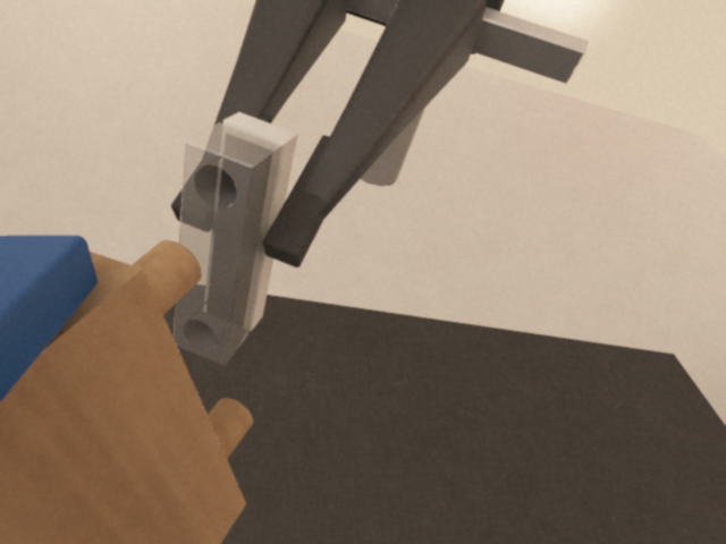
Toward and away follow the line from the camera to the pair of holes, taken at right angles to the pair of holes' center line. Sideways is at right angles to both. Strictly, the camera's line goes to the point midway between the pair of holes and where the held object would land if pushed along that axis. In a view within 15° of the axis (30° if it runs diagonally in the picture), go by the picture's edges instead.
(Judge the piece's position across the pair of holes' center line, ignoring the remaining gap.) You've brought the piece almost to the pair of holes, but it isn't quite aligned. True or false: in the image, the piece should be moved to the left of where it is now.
True

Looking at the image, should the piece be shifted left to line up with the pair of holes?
Yes

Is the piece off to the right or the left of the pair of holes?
It's off to the right.

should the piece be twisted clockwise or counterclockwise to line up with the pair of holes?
clockwise

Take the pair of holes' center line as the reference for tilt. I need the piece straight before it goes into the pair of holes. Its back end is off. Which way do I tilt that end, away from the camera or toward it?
Toward the camera.
